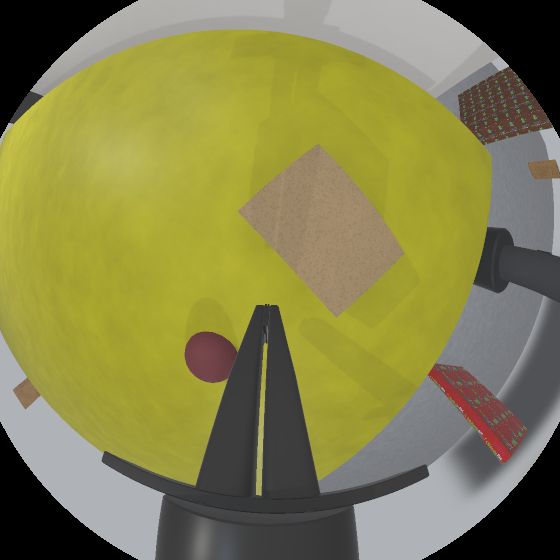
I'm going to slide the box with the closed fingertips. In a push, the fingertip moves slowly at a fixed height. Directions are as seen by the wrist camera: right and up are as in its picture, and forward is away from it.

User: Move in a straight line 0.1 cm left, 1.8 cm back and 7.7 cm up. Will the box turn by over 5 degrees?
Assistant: Yes
